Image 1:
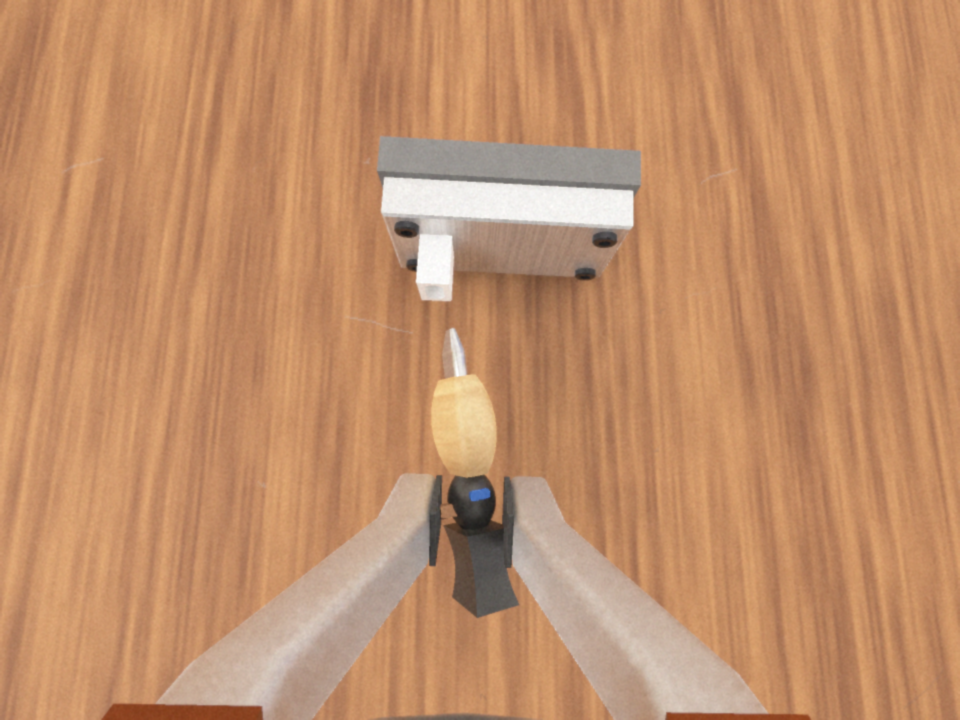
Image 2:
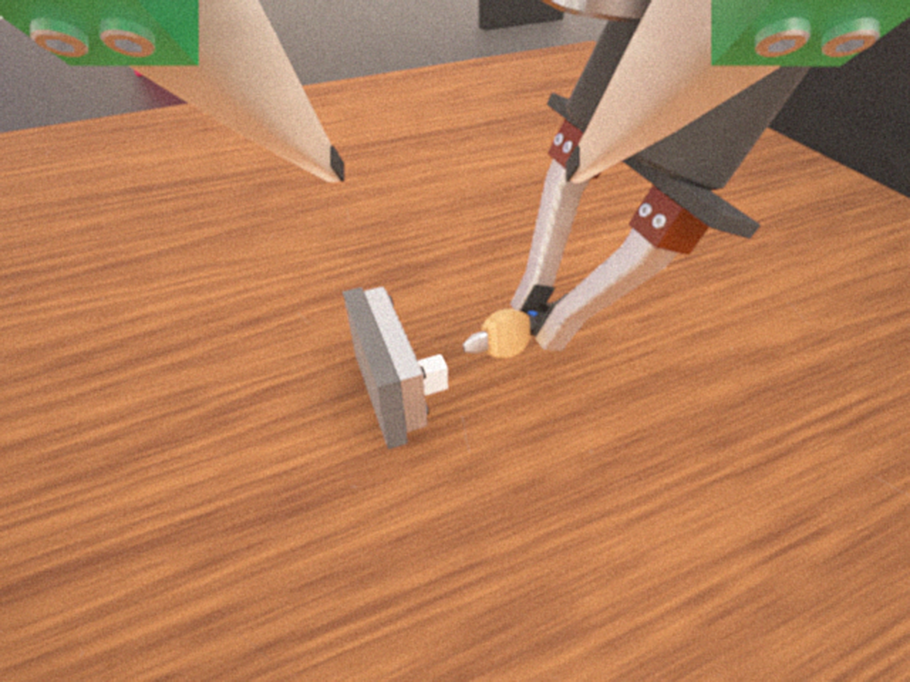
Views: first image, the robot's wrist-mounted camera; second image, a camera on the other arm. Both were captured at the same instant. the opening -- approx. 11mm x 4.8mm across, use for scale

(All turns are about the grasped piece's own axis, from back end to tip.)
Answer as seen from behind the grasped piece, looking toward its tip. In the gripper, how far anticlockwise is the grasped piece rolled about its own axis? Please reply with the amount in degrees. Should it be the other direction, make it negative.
-22.3
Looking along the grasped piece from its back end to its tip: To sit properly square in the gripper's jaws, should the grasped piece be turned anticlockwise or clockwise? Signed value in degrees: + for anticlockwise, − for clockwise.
22.3
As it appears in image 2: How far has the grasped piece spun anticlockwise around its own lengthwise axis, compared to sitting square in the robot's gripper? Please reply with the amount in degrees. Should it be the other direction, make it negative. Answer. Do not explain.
22.3
